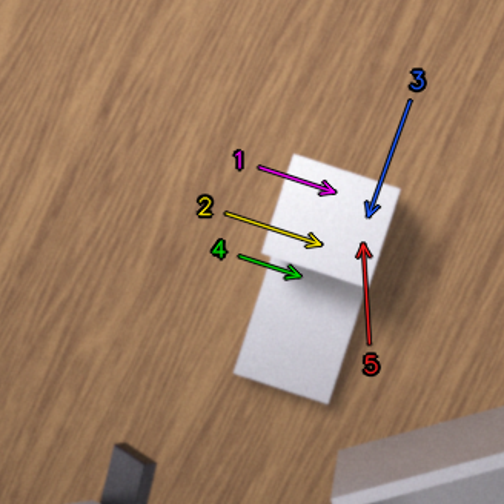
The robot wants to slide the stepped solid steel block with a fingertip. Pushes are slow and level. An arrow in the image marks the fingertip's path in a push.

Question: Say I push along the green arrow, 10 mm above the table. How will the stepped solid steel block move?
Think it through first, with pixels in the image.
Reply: The push goes from (239, 256) to (299, 276).
In the image, it goes mostly right.
The center of mass is at (325, 248).
The push's line passes below the center of mass.
Pushing right, below the center of mass, turns it counterclockwise.
Answer: It slides, and turns counterclockwise by about 15° (seen from above).
